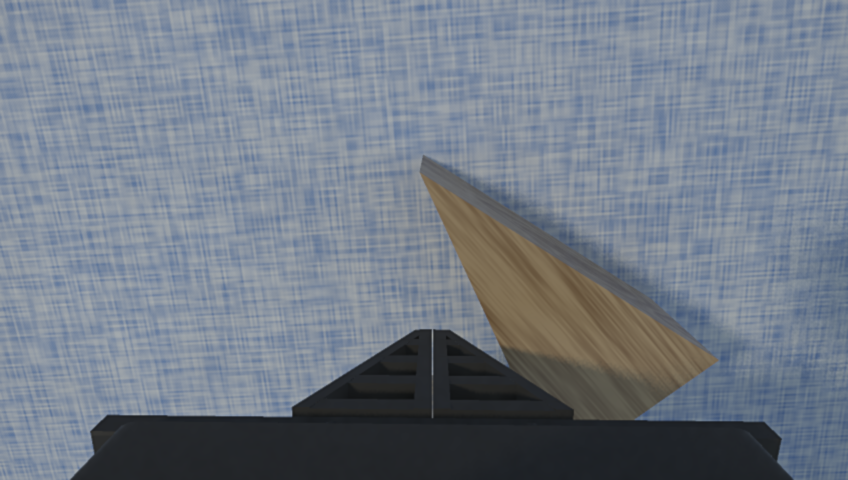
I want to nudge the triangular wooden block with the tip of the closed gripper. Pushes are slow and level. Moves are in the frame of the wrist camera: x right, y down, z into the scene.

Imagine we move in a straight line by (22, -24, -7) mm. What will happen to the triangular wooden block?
It slides, and turns clockwise by about 35° (seen from above).
